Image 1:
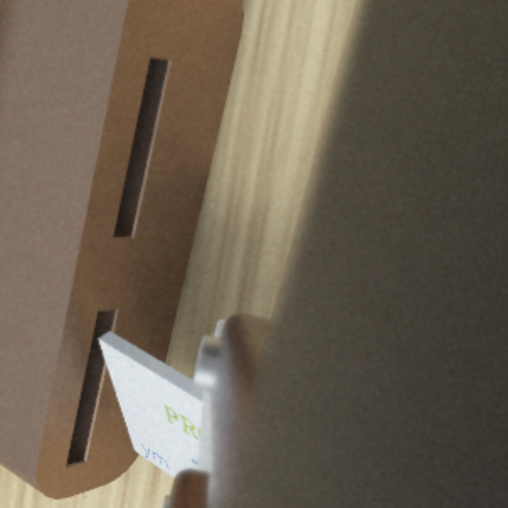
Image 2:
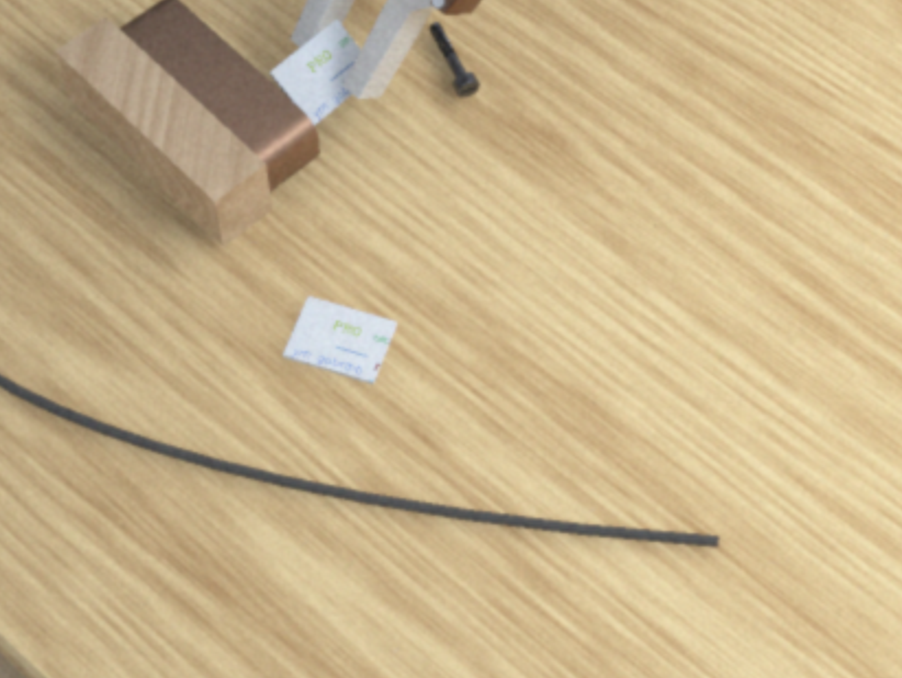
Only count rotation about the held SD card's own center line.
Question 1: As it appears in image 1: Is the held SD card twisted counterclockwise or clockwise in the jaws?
Counterclockwise
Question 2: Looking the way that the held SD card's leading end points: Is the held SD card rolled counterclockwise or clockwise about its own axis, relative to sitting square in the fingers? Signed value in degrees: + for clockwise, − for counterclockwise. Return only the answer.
-32
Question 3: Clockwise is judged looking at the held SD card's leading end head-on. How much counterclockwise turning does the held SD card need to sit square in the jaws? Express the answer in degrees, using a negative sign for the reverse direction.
32
